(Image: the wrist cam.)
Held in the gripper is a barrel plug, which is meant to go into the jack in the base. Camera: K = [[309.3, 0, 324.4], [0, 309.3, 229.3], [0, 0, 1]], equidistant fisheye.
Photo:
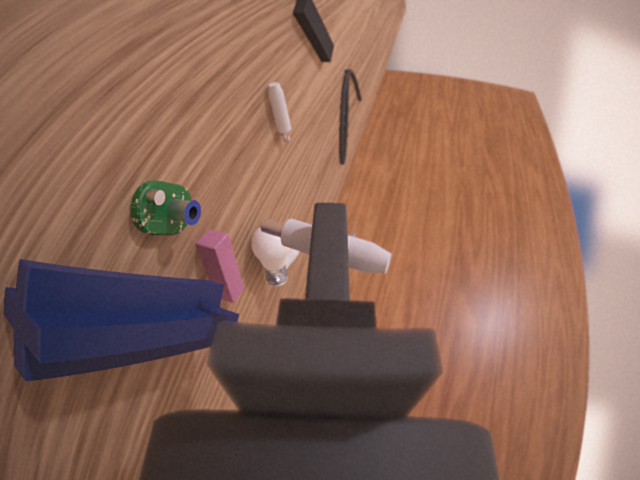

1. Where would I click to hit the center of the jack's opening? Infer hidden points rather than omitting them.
(193, 212)
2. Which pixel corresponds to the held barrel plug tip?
(262, 224)
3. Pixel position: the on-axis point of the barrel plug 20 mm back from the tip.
(309, 239)
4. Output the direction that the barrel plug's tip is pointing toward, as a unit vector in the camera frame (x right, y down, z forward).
[-0.91, -0.27, 0.31]
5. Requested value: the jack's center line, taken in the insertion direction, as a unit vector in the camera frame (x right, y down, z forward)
[-0.95, -0.16, 0.28]
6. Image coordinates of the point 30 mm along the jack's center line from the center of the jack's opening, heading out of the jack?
(250, 223)
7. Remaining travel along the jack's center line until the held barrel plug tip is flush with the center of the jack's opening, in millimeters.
35.3 mm
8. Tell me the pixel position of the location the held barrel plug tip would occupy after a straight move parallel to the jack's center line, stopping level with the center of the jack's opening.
(193, 211)
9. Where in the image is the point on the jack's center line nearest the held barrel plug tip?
(262, 225)
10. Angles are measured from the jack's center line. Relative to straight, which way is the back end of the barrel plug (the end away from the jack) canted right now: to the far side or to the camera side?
Camera side
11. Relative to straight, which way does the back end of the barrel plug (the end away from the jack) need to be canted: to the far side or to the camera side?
Far side
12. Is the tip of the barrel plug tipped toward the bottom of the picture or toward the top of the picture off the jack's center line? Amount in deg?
Up, 6.3°
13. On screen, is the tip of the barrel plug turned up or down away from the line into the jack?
up
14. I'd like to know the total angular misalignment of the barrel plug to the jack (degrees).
6.5°
